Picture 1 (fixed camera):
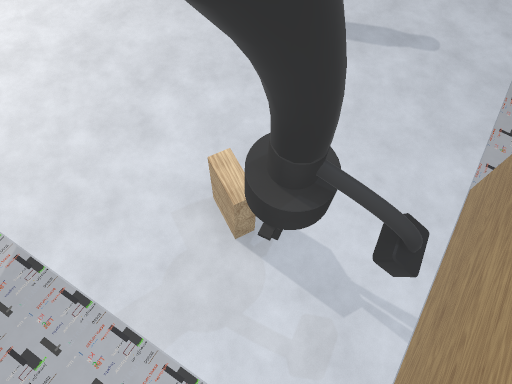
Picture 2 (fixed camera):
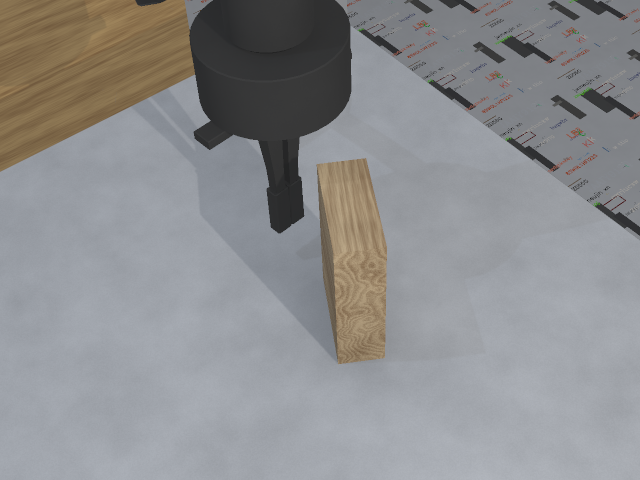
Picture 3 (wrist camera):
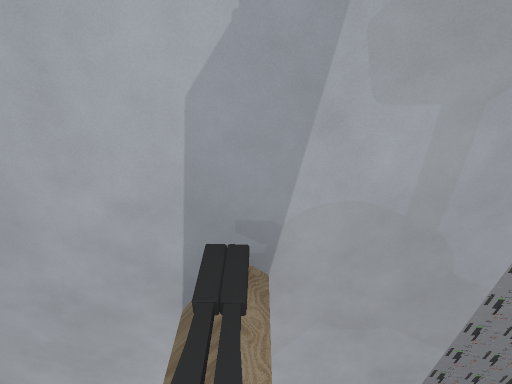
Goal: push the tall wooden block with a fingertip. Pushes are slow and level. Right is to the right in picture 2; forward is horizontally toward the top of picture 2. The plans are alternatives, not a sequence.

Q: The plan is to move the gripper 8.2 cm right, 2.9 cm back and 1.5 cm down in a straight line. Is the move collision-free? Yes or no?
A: No

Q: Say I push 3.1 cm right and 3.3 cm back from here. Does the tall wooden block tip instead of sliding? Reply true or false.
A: false

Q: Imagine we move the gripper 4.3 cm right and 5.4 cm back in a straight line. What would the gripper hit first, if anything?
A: The tall wooden block
